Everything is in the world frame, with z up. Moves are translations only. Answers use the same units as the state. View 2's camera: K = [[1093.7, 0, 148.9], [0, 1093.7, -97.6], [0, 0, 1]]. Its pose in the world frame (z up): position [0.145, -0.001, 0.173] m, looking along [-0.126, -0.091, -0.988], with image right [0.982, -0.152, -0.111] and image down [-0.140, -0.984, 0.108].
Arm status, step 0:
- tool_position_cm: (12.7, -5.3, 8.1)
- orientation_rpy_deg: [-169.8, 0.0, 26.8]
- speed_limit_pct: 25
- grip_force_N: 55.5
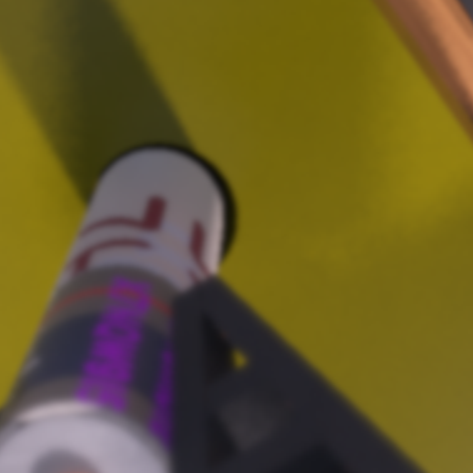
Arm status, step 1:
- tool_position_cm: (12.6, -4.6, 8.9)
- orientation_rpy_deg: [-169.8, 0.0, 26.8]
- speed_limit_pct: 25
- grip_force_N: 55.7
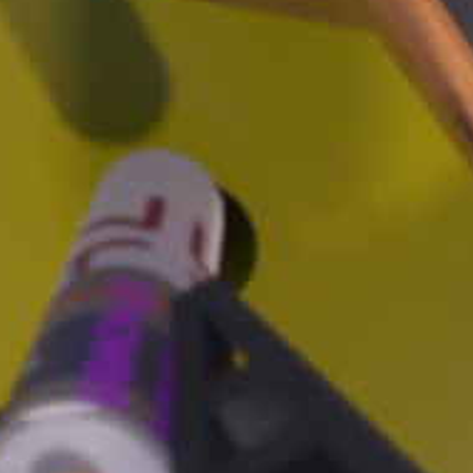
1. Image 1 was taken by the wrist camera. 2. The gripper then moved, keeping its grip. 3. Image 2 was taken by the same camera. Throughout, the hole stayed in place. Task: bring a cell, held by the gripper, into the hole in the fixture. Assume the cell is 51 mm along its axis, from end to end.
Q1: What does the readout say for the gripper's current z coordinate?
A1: 8.9

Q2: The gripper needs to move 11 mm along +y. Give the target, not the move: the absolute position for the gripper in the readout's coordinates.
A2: (12.6, -3.5, 8.9)

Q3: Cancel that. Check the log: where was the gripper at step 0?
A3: (12.7, -5.3, 8.1)

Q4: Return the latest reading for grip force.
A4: 55.7 N
